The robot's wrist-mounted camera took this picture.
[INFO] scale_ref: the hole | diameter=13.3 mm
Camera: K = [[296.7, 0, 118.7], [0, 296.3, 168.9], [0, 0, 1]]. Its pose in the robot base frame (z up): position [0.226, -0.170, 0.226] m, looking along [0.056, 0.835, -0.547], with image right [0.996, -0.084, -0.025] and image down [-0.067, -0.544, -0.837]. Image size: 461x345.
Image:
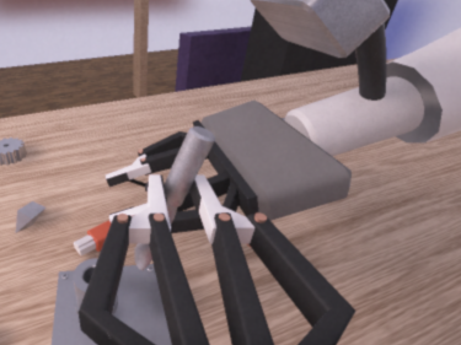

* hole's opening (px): (93, 274)
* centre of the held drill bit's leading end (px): (139, 262)
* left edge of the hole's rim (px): (83, 275)
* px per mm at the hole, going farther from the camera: 1.3
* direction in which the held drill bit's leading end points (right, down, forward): [-0.28, 0.80, 0.52]
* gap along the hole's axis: 9.4 mm
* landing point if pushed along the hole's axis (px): (139, 271)

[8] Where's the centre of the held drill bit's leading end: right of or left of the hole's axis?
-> right

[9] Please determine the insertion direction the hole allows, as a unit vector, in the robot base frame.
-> [0.00, 0.00, -1.00]

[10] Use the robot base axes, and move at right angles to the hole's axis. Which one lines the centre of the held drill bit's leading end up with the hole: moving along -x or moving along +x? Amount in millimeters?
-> -x, 29.8 mm

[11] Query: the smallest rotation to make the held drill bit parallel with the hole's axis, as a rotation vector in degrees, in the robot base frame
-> [-1, -18, 0]

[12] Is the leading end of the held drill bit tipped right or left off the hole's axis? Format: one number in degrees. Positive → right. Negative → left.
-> -18

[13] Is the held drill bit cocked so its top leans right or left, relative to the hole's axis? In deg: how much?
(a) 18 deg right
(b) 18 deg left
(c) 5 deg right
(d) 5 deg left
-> a

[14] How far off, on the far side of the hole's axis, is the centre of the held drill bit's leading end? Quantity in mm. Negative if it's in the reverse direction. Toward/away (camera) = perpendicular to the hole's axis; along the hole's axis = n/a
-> 0.3
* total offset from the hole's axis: 29.8 mm
